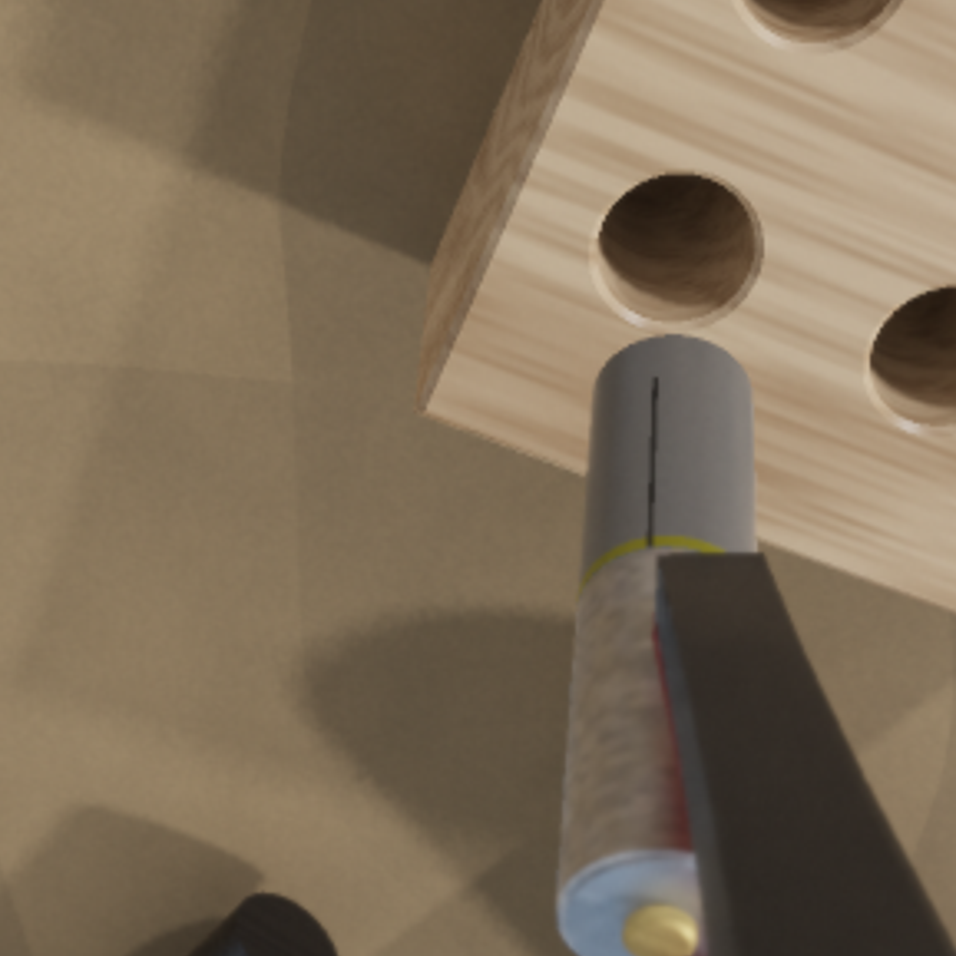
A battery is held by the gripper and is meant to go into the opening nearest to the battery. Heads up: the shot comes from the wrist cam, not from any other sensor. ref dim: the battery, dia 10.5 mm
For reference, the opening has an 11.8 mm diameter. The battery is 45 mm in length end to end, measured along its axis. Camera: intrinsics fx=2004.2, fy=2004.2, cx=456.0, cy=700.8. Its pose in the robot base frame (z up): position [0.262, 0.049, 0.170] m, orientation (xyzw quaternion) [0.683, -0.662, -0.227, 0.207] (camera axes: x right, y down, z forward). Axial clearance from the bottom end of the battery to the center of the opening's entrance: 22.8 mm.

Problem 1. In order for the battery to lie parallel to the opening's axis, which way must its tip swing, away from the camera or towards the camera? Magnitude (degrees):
Away, 9 deg
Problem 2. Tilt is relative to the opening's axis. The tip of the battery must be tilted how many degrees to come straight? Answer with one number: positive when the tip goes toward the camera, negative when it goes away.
-9°
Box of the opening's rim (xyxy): [596, 176, 755, 325]
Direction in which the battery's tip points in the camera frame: [0.09, -0.70, 0.70]
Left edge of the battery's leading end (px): (595, 404)
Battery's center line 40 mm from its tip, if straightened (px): (713, 772)
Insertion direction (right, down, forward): [0.04, -0.58, 0.81]
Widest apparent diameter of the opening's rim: 160 px
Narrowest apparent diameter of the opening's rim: 147 px
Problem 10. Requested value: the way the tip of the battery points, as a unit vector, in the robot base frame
[0.16, -0.05, -0.99]
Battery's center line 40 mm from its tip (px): (661, 863)
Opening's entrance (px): (676, 252)
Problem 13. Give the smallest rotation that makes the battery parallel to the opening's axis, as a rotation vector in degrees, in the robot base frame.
[3, 9, 0]
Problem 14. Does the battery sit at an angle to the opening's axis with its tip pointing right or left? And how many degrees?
Right, 5 deg
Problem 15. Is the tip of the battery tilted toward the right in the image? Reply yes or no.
yes
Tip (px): (672, 398)
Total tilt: 10 deg
